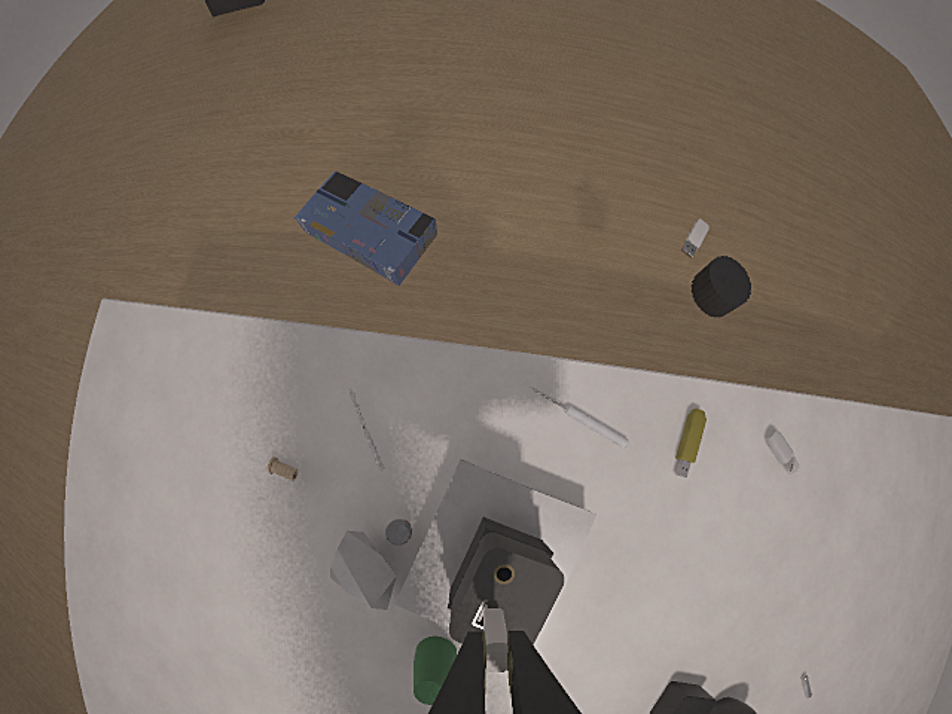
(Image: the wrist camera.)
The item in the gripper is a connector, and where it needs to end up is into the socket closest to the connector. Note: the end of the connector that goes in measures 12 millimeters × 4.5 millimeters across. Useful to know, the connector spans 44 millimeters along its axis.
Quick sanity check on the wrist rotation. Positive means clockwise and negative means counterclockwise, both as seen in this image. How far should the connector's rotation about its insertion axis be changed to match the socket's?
23°
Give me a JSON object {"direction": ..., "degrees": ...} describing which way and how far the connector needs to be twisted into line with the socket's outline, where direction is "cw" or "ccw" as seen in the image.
{"direction": "cw", "degrees": 23}
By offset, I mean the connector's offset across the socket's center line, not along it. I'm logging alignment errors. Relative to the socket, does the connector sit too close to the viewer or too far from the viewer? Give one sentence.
It sits too close to the viewer.
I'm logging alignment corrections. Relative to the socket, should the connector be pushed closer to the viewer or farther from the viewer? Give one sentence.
It should be pushed farther from the viewer.
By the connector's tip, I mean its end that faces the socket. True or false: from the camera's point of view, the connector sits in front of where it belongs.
True
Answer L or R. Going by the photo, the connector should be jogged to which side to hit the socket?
L
